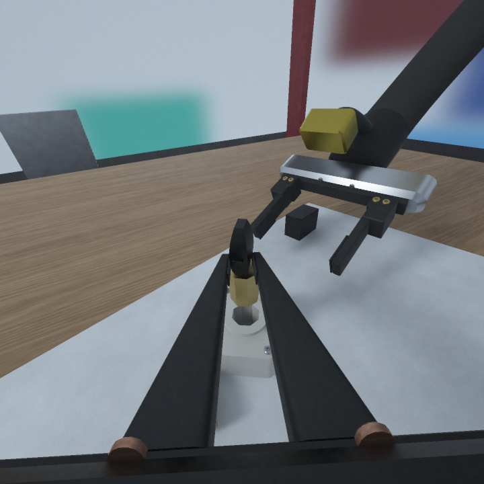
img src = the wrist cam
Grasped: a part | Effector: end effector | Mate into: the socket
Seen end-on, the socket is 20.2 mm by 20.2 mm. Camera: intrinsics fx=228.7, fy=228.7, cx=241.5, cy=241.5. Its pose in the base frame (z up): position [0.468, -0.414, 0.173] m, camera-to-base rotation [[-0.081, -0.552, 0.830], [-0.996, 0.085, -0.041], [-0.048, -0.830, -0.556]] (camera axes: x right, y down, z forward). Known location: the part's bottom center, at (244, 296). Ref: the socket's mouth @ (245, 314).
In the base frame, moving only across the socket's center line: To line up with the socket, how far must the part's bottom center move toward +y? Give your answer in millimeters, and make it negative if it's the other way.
0.2
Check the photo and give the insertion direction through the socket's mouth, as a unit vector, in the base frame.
[0.00, 0.00, -1.00]
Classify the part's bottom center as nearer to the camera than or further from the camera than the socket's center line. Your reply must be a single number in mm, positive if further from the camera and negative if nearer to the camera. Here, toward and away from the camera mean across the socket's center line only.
-0.2
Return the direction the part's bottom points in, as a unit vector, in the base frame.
[0.00, 0.00, -1.00]
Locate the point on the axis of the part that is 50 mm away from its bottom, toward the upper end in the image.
(241, 238)
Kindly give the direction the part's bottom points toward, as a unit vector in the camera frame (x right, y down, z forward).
[0.05, 0.83, 0.56]
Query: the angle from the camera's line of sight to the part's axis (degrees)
43°
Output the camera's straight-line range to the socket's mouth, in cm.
18.5 cm
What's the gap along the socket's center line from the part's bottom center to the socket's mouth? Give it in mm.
19.6 mm
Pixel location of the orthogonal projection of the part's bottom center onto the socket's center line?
(244, 296)
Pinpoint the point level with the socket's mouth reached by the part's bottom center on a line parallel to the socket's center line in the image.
(245, 314)
